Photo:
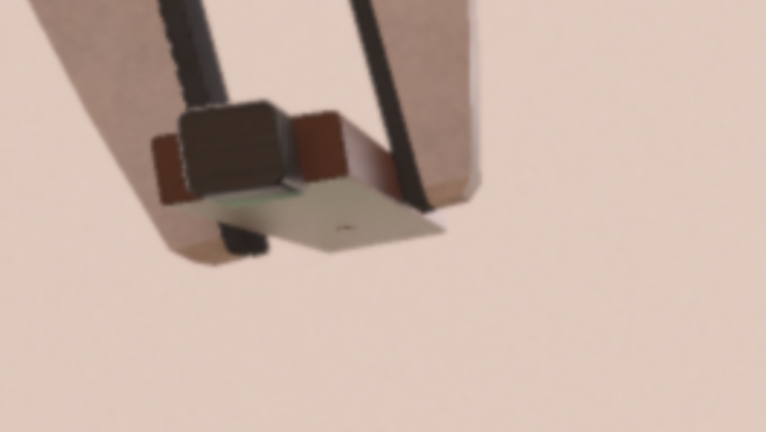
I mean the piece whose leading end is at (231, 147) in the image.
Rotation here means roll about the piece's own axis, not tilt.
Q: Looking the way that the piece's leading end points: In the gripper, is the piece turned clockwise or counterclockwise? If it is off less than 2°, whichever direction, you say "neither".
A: counterclockwise
